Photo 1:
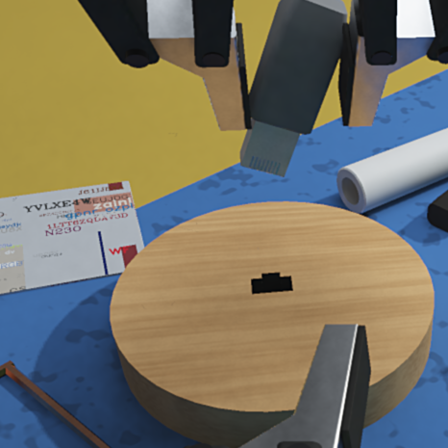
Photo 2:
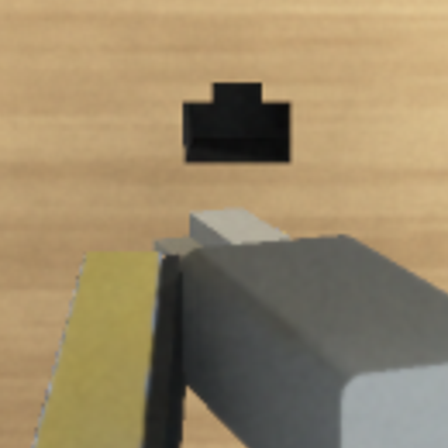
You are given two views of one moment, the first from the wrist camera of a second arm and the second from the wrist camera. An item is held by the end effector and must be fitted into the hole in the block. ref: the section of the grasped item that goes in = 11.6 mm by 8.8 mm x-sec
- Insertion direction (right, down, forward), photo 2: [0.00, -0.24, 0.97]
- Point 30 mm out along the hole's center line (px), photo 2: (223, 193)
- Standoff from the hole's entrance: 45 mm
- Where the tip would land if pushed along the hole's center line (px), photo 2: (238, 163)
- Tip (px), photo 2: (215, 269)
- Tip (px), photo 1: (261, 165)
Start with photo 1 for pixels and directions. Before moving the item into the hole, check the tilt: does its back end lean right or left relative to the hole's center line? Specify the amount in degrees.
Right, 21 degrees
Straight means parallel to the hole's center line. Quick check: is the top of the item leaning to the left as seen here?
No.
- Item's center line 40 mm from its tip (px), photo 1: (310, 27)
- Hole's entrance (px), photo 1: (271, 284)
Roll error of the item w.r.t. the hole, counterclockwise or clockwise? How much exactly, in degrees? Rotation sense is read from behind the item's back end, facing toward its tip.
0 degrees
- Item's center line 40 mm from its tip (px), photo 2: (385, 400)
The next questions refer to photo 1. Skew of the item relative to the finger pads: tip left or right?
Left
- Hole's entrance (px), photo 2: (237, 132)
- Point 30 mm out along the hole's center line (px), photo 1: (264, 204)
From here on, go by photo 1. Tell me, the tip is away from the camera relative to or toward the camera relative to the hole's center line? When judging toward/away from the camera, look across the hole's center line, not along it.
Toward
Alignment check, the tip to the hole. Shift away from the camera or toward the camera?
Away
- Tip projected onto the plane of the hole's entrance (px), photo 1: (272, 292)
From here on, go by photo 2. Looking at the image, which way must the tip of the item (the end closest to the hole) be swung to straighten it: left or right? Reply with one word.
right
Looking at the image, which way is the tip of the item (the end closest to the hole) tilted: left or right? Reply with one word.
left
